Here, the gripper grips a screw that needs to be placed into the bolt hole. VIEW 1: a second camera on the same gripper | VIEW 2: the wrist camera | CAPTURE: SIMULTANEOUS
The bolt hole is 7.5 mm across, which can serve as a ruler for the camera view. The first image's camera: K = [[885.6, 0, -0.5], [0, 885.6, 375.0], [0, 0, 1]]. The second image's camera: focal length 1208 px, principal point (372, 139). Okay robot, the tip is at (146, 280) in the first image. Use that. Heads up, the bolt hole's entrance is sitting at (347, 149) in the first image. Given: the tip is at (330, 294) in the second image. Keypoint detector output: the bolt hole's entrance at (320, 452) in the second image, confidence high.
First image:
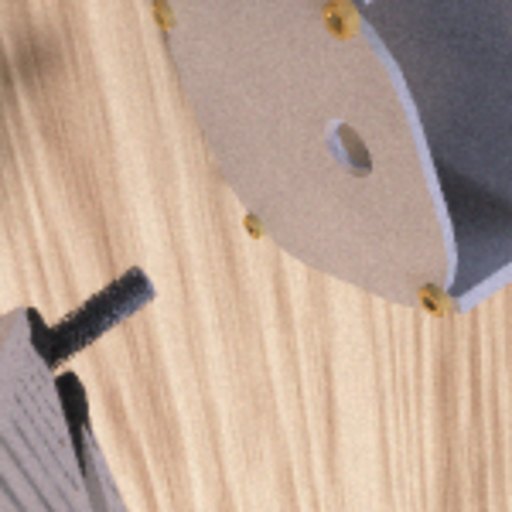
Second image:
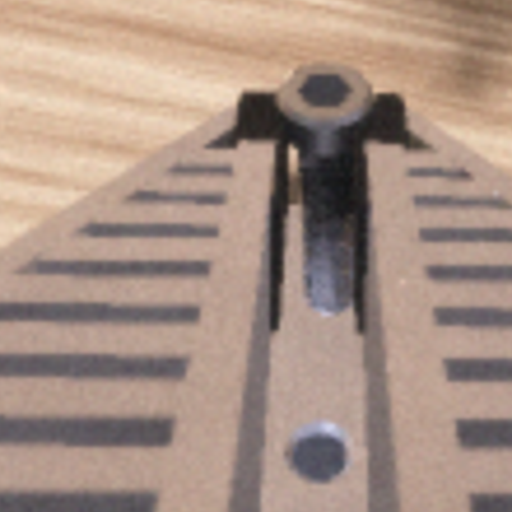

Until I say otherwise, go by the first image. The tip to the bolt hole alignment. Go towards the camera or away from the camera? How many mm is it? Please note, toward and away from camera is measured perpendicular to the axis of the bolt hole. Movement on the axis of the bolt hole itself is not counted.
Away, 0.5 mm

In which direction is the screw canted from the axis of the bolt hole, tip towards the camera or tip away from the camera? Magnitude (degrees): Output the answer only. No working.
Towards, 1°

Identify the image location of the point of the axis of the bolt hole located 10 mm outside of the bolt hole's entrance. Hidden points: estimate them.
(290, 188)

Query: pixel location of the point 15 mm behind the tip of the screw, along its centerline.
(59, 343)

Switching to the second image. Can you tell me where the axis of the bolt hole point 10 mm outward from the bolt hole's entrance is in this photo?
(321, 411)

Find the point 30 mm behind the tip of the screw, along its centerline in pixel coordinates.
(325, 103)

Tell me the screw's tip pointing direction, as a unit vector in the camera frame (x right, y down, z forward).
[-0.01, 0.71, 0.71]

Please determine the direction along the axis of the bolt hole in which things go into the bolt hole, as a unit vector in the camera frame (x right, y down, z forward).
[-0.04, 0.71, 0.70]

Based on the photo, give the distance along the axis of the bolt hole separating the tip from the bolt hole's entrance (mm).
34.5 mm

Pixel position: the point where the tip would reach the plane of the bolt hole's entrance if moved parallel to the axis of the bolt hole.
(325, 453)

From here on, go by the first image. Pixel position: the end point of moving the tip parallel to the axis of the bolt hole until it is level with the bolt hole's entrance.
(346, 144)

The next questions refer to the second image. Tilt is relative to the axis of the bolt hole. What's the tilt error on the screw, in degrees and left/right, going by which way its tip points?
2° right

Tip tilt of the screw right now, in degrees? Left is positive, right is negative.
-2°
